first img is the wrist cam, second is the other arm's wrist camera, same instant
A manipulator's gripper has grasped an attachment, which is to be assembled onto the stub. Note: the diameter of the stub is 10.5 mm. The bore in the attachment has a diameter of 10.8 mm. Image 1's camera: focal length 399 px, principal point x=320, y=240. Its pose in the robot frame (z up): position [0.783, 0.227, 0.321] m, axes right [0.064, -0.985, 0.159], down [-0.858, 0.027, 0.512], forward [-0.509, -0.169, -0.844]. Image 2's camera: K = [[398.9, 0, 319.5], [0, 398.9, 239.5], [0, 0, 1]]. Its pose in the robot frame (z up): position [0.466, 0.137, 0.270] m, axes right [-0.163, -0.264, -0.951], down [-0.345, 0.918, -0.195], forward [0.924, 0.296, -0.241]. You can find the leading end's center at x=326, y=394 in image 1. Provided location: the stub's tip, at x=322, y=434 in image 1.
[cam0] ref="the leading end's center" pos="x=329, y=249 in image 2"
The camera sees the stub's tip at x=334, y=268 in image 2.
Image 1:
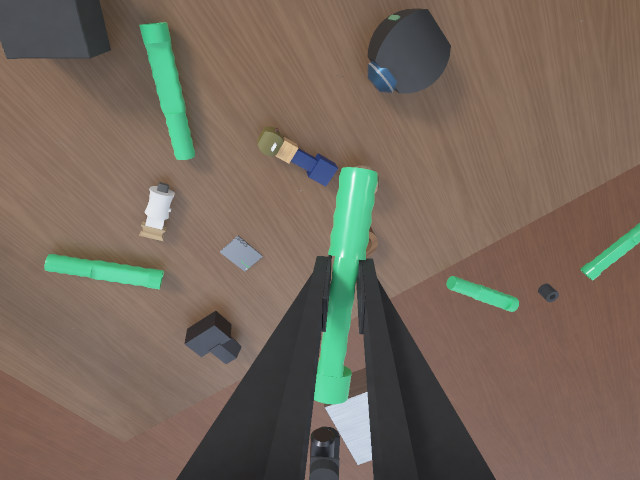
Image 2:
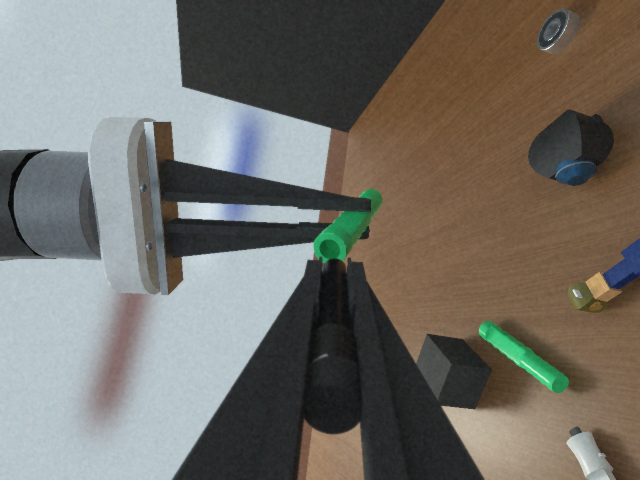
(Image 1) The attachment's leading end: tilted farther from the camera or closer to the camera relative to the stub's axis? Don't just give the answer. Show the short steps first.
If it were straight, the attachment would be seen about 50° from end-on
It's seen about 68° from end-on
Its tail end leans 68 - 50 = 18° farther from the camera, so its leading end points closer to the camera
Final answer: Closer

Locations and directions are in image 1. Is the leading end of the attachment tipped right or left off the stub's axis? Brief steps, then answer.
Leading end at x=326, y=394
50 mm back along its center line: x=344, y=273
If it were straight, that would be at x=331, y=282
The difference has a component of 13.6 px right
At about 2.6 px/mm, that's 13.6 / 2.6 = 5.2 mm
Its tail end leans asin(5.2 / 50) = 6° that way, so its leading end points left
Final answer: Left

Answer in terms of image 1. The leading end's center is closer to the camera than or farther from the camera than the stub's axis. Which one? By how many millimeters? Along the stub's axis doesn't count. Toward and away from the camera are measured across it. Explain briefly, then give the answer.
Image 1: leading end at x=326, y=394, stub at x=322, y=434
Image 2: leading end at x=329, y=249, stub at x=334, y=268
Let g be the gap along the axis, d the offset away from image 1's camera, and s the offset to the right in image 1
s ≈ 0.9 mm
In image 1 it looks 14.7 mm out along the axis: 0.71 g + 0.7 d = 14.7
In image 2 it looks -2.5 mm across the axis (right is positive): 1.0 d + 0.06 s = -2.5
Solving: g = 23.2 mm, d = -2.6 mm
Final answer: 2.6 mm closer

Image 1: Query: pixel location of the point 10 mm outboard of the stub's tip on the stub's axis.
x=323, y=416

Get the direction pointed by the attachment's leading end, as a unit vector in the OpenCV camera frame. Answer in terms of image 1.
[-0.14, 0.99, 0.02]

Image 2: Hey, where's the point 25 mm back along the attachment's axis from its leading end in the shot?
x=344, y=232

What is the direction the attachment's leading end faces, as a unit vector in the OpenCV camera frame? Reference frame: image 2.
[-0.34, 0.36, -0.87]

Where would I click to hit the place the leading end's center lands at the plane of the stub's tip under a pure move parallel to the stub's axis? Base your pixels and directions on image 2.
x=328, y=266

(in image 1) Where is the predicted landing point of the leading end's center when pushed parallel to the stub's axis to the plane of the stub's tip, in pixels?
x=324, y=439

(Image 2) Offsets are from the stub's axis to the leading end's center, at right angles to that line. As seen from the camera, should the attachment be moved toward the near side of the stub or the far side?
far

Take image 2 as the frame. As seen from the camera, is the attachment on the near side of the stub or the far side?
near

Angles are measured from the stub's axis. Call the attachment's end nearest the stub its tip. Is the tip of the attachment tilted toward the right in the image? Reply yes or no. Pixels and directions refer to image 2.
no

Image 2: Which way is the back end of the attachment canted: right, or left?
It's canted right.
